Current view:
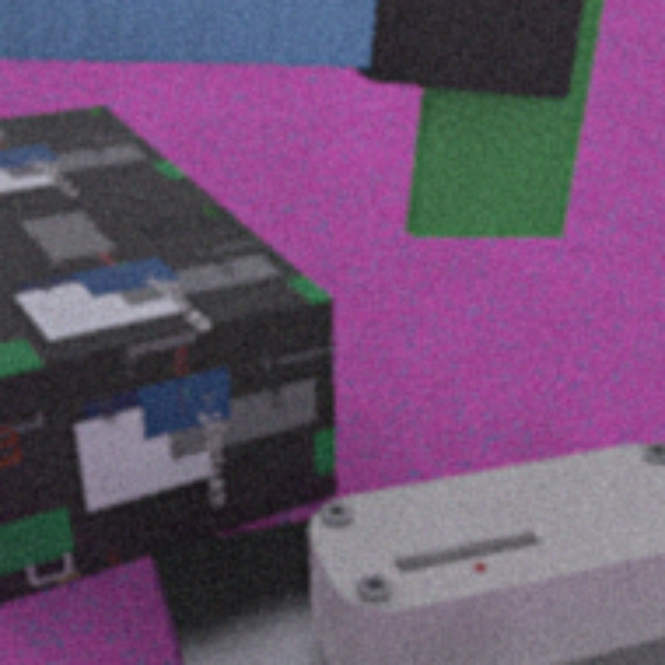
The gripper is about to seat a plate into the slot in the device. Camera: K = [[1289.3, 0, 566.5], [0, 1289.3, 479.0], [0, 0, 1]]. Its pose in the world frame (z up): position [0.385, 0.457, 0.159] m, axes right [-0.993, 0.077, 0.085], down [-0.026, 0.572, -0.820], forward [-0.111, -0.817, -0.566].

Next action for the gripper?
Swing the plate's top 5° left and 8° toward the camera, pivoting on its lower end. Twist it 6° clockwise, as seen from its top. Then guide it straight in.
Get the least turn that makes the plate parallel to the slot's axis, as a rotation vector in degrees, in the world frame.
[-8, 6, 0]
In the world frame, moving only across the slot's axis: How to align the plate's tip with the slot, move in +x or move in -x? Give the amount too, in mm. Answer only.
+x, 0.1 mm
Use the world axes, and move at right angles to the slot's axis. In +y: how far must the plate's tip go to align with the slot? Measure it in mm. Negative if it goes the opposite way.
0.0
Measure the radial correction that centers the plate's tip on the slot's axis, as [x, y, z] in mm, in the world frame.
[0.1, 0.0, 0.0]
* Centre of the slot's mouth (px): [468, 550]
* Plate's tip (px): [486, 235]
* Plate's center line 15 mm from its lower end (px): [502, 127]
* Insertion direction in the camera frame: [-0.09, 0.82, 0.57]
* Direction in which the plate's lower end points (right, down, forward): [-0.17, 0.88, 0.44]
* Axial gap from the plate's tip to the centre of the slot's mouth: 55.6 mm
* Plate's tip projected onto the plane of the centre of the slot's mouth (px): [469, 549]
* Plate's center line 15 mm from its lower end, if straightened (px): [491, 130]
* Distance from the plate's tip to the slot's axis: 0.1 mm
